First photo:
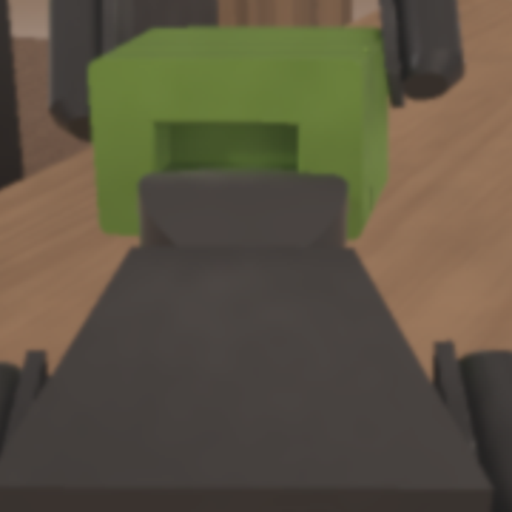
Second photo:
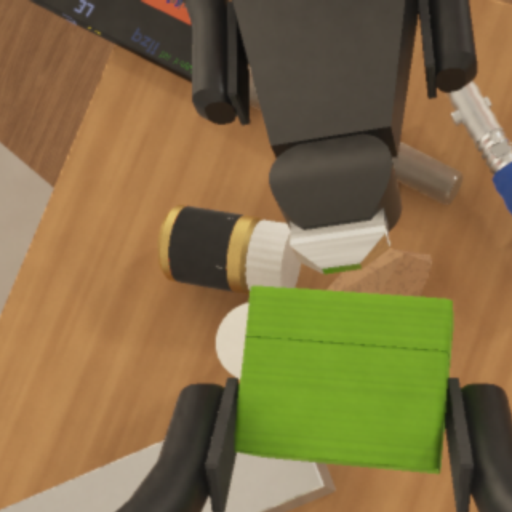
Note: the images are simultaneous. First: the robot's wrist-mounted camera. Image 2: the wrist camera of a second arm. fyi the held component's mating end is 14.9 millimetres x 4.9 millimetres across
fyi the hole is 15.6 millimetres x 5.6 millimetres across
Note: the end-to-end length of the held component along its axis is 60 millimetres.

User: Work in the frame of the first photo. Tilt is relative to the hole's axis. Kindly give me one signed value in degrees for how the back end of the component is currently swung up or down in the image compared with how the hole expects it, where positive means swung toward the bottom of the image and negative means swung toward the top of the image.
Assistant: +13°
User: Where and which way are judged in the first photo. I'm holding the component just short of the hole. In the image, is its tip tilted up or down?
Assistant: Up
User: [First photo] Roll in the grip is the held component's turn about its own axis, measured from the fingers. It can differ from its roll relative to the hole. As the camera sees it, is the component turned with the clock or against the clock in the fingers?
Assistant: with
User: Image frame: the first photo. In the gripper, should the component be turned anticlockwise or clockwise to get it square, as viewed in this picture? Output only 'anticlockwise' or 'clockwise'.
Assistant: anticlockwise
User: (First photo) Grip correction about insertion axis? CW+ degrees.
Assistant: -2°
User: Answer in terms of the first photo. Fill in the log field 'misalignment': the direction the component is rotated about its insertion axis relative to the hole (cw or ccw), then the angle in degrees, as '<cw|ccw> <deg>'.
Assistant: cw 4
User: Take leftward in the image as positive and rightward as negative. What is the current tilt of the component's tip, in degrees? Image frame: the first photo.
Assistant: 11°
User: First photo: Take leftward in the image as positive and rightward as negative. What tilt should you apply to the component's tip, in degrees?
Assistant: -11°
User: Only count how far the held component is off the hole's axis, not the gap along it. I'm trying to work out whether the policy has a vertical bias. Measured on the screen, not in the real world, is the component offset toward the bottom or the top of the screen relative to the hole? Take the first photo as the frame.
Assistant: Bottom
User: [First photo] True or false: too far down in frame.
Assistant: True
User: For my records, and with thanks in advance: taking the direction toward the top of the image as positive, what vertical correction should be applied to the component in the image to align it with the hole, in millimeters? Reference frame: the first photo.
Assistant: +1 mm
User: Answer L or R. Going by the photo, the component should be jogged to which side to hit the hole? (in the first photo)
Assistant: L
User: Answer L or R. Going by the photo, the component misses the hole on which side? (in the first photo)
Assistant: R
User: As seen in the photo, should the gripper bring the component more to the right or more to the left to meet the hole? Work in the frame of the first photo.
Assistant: It should bring it more to the left.
